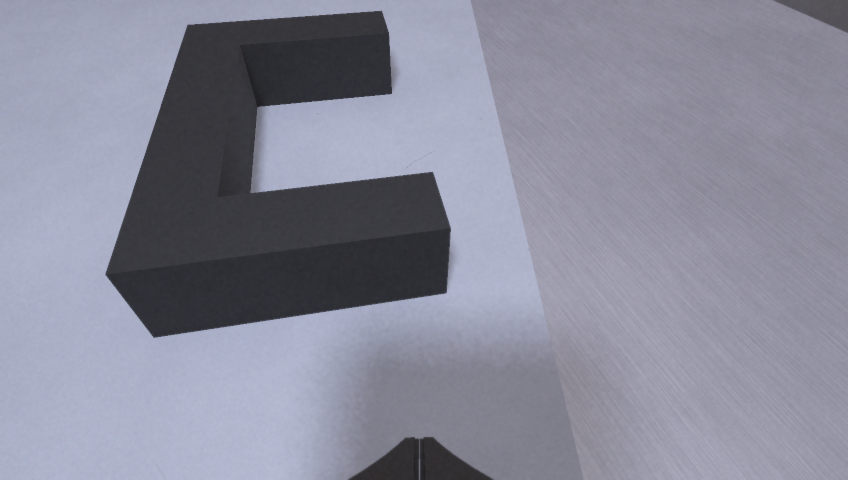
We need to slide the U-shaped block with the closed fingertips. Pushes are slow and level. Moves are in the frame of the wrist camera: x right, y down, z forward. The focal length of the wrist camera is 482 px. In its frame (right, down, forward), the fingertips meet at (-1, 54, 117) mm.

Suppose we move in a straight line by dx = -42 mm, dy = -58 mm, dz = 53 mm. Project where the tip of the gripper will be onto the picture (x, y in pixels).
(300, 229)

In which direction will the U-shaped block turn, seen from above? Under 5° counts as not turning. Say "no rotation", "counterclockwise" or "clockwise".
no rotation
